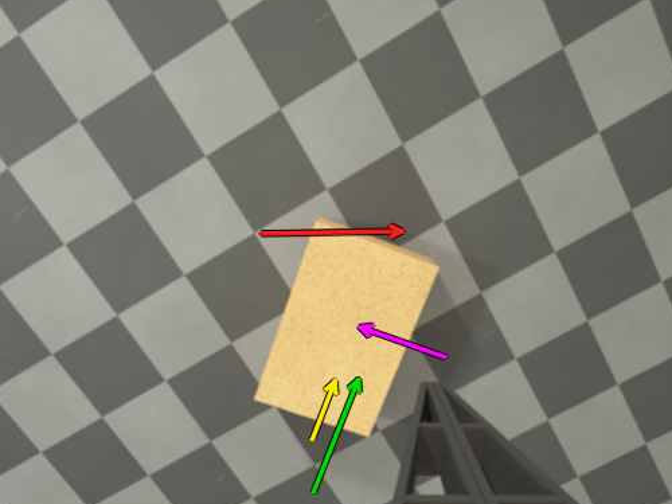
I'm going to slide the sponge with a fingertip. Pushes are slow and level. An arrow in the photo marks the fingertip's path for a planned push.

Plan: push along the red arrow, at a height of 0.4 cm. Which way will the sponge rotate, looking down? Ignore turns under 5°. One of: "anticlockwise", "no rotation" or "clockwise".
clockwise
